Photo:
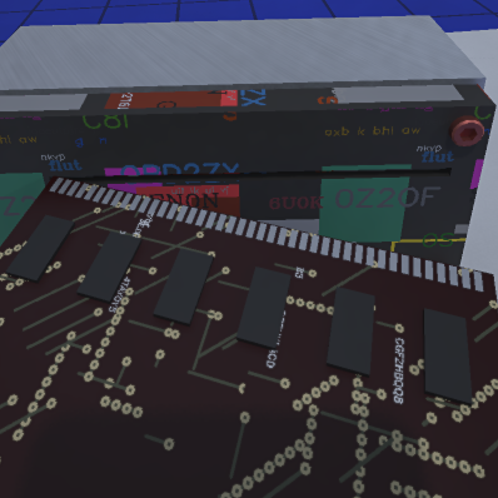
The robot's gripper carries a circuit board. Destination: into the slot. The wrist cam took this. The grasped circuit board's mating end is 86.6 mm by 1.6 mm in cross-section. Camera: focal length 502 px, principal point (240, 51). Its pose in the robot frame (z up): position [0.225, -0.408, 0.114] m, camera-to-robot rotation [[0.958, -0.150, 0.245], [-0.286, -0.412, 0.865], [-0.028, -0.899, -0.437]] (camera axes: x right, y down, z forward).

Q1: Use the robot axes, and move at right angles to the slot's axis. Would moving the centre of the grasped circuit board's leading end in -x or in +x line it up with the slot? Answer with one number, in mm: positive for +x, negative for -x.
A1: 0.0
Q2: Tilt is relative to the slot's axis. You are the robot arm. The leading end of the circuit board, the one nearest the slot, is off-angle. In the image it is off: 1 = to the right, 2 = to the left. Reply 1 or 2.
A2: 1
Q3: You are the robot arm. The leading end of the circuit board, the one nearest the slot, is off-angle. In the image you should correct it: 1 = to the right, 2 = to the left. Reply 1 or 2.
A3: 2
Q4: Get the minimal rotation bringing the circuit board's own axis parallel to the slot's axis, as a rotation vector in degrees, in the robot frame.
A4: [-8, 2, 16]
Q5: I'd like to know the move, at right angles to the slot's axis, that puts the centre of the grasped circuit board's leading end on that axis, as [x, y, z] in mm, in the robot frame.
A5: [0.0, 0.0, -0.1]
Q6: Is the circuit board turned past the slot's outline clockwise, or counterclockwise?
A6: clockwise
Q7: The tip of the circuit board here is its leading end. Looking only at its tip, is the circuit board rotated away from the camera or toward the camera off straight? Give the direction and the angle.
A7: Toward the camera, 8.7°
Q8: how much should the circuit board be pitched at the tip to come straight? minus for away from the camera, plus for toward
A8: -8.7°
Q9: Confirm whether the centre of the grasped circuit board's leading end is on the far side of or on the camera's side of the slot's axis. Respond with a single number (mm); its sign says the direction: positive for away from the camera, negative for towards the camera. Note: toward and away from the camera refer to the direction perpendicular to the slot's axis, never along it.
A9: -0.1
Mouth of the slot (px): (249, 176)
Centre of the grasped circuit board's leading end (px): (250, 221)
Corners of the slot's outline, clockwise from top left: (55, 176), (445, 167), (443, 176), (57, 185)
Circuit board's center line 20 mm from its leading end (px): (219, 322)
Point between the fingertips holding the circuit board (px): (196, 460)
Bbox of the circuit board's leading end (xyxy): [62, 176, 480, 275]
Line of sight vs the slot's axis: 40.0°
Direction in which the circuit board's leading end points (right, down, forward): [0.27, -0.55, 0.79]
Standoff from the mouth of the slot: 13.3 mm
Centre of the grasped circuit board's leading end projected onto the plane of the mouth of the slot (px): (249, 176)
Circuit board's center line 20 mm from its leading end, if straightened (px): (253, 315)
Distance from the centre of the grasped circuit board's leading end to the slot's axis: 0.1 mm
